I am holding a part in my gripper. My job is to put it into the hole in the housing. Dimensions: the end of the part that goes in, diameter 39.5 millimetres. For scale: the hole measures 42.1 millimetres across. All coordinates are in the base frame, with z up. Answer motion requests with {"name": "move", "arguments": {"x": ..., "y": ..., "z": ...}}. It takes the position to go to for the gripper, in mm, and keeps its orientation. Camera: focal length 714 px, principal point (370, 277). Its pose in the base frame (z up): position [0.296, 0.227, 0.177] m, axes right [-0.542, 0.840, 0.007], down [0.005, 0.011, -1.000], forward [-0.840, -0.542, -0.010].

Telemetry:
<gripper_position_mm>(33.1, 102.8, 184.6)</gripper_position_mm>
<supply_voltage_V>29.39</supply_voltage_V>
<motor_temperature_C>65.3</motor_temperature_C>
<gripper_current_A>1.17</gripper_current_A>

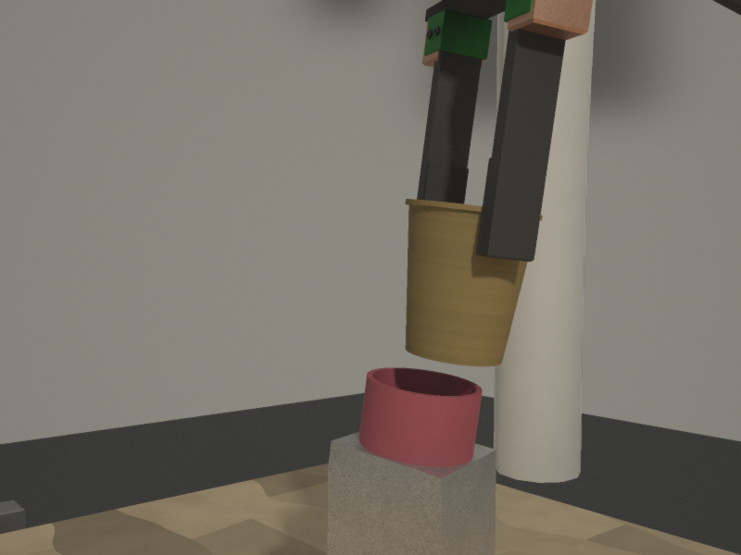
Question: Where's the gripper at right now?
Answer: (33.1, 102.8, 184.6)
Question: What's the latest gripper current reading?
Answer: 1.17 A
